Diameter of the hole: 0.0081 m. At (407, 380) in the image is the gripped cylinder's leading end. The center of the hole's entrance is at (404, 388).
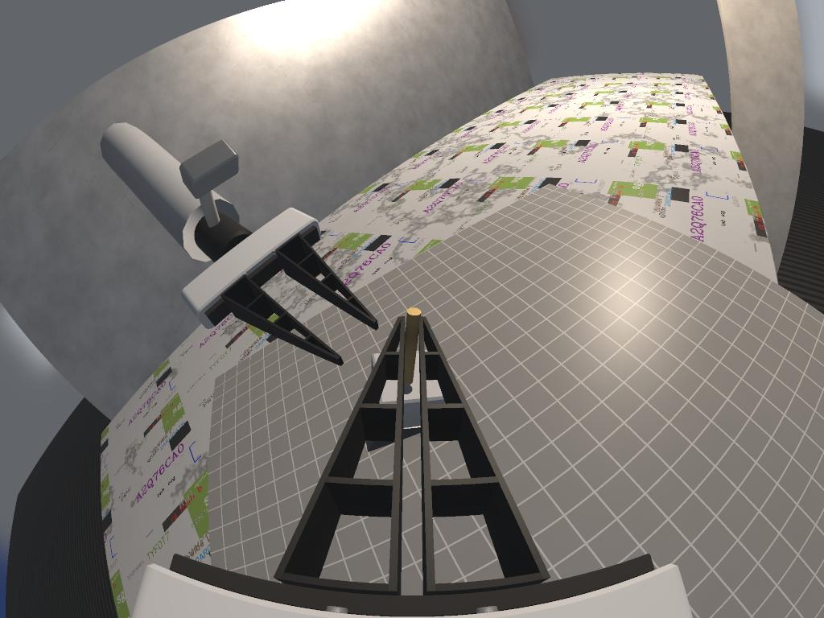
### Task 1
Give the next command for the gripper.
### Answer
It's lined up and straight, so push it straight in.

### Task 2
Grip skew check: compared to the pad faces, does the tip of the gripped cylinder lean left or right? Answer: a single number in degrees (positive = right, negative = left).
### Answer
-5
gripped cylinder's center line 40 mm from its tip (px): (413, 319)
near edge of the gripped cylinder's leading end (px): (406, 385)
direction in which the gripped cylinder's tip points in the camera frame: [-0.08, 0.82, 0.56]
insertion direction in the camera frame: [-0.08, 0.82, 0.56]
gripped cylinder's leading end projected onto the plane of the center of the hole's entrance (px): (406, 388)
